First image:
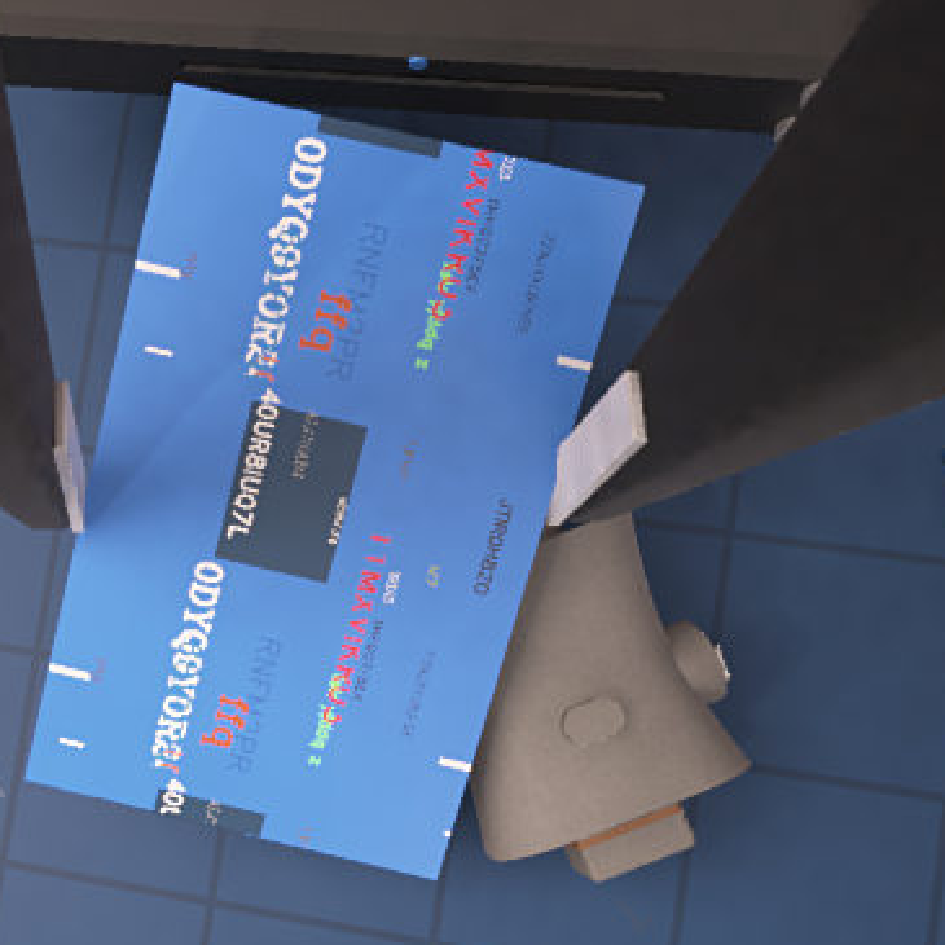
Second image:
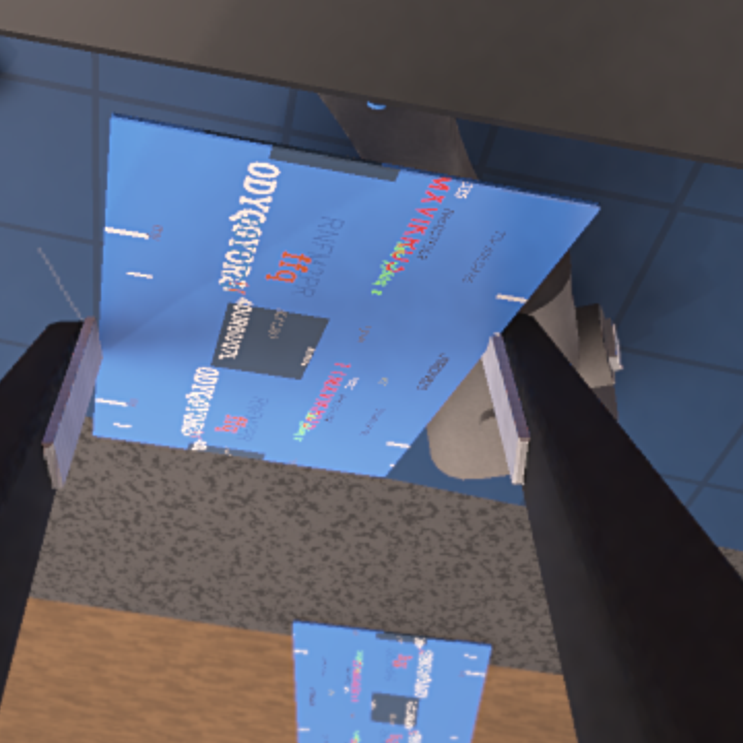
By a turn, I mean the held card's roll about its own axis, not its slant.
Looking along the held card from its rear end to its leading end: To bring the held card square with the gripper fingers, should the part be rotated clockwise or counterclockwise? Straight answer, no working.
Clockwise
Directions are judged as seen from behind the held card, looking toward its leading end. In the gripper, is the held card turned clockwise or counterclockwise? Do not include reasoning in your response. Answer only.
Counterclockwise
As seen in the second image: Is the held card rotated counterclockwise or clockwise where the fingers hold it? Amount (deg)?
4 degrees clockwise
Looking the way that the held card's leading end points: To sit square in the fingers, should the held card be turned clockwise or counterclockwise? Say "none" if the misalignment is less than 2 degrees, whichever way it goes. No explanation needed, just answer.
Clockwise
